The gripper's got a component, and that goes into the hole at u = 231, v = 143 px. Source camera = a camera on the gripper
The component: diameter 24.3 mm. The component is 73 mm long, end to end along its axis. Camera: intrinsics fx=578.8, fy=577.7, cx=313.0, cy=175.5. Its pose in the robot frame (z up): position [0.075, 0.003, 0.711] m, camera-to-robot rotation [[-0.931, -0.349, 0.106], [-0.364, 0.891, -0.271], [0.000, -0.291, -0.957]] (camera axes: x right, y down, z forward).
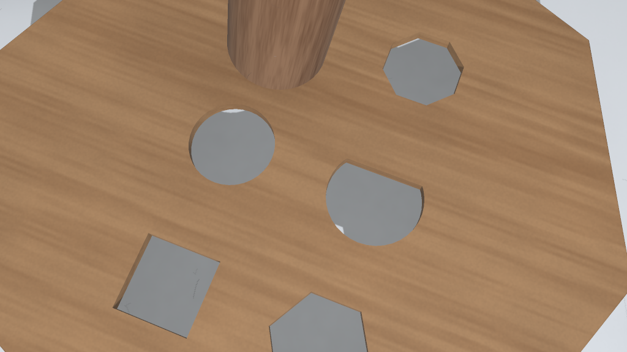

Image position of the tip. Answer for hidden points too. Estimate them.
[276, 47]
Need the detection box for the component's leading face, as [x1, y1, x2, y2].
[233, 9, 319, 86]
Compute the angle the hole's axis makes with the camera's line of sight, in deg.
22°
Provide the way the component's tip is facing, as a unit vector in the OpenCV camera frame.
[-0.15, 0.29, 0.95]
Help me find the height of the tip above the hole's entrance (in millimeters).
27.0 mm
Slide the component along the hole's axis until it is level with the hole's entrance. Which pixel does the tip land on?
[282, 94]
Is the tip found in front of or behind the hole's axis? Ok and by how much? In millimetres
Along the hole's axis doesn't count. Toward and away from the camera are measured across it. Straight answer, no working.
behind, 11.5 mm
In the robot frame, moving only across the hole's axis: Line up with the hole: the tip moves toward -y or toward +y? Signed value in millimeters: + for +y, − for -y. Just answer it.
19.5
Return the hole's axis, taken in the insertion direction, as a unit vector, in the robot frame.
[0.00, 0.00, -1.00]
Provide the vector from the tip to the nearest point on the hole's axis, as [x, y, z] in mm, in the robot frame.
[7.5, 19.5, 0.0]
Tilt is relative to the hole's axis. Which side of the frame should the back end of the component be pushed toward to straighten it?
Left
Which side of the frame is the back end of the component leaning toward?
Right
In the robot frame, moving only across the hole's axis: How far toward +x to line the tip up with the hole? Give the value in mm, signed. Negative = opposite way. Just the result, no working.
7.5
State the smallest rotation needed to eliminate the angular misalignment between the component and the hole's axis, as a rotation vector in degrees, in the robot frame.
[-3, 8, 0]
